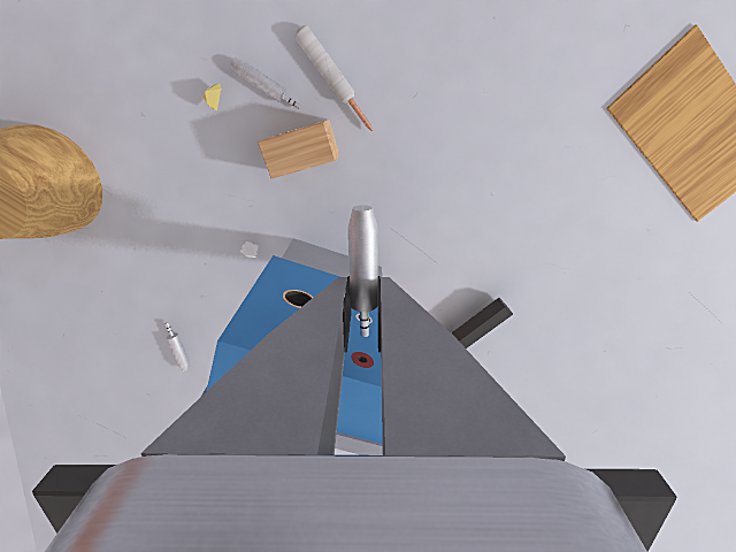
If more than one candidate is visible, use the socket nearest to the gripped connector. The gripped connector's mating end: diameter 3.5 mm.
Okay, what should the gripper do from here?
Swing the gripped connector's back end 18.7 deg right and 6.2 deg farther from the camera, pivoting on its tip. Move the gripped connector 2.9 mm right and 1.2 mm closer to the camera. Then slide it straight in.

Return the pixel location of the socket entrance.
[362, 359]

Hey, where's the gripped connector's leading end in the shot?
[364, 335]

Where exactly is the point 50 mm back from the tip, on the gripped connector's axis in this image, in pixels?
[362, 212]

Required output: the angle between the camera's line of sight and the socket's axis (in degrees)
54.9 deg

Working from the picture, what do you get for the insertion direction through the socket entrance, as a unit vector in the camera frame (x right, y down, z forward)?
[-0.33, 0.86, 0.39]

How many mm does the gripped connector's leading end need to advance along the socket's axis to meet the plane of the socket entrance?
10.0 mm
